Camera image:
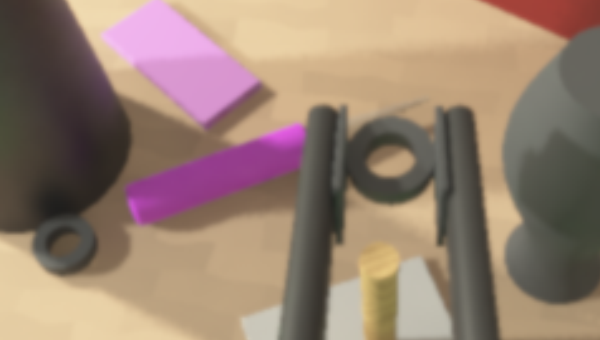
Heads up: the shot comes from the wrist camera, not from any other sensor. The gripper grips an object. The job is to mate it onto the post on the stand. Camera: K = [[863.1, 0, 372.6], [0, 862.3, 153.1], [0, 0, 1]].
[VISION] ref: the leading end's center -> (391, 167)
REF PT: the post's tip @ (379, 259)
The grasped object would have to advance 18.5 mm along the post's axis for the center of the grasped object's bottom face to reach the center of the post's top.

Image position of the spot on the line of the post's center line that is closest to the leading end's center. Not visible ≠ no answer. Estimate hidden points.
(378, 214)
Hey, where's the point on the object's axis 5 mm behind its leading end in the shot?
(390, 154)
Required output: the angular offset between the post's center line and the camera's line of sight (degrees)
27
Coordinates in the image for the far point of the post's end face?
(379, 242)
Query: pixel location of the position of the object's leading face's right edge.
(435, 166)
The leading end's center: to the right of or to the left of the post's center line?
right
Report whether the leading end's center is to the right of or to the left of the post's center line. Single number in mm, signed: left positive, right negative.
-2
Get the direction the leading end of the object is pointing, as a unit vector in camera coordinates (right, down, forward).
[0.05, 0.50, 0.87]
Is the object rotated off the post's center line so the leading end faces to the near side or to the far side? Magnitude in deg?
4° to the far side
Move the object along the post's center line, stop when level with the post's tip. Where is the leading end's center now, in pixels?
(390, 215)
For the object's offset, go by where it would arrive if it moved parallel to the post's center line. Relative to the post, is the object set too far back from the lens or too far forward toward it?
Too far back from the lens, 10 mm.
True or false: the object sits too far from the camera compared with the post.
True
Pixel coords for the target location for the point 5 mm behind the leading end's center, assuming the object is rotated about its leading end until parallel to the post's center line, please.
(391, 152)
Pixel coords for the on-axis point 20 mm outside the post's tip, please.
(378, 209)
